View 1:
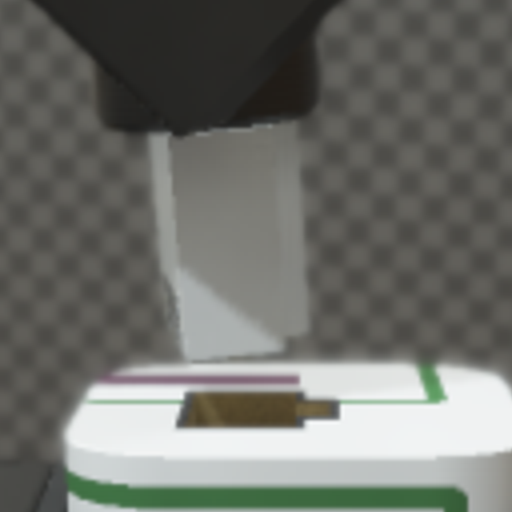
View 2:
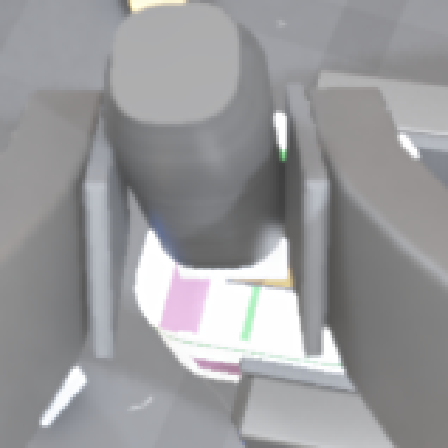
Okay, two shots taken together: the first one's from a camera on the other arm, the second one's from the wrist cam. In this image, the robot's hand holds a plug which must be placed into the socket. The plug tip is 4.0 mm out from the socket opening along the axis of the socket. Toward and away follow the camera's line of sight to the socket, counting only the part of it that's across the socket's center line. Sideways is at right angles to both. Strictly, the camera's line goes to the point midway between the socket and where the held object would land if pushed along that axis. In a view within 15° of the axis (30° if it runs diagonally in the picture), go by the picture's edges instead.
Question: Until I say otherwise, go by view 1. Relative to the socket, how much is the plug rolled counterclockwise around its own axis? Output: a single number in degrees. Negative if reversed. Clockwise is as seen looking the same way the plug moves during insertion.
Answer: 11
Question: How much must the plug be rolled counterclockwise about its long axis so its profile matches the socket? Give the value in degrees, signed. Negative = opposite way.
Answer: -11
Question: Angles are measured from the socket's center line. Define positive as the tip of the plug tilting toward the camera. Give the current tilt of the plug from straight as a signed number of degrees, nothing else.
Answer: -7
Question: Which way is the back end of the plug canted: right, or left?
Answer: It's canted left.
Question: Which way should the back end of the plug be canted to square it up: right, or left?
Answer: It should be canted right.
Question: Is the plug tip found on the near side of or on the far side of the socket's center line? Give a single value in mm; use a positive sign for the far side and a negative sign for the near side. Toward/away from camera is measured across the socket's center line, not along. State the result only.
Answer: 5.1
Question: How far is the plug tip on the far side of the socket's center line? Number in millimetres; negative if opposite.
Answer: 5.1
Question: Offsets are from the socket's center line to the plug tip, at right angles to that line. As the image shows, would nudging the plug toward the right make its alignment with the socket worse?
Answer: No
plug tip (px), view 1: (223, 336)
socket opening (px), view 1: (243, 409)
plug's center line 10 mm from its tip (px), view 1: (212, 190)
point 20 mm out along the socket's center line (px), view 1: (240, 98)
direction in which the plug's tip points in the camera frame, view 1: [0.06, 0.93, 0.37]
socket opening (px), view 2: (286, 257)
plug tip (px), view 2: (234, 250)
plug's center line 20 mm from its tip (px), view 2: (214, 187)
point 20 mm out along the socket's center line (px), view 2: (254, 183)
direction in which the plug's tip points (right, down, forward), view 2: [0.12, 0.39, 0.91]
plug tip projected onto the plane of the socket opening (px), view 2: (241, 263)
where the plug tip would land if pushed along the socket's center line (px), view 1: (224, 394)
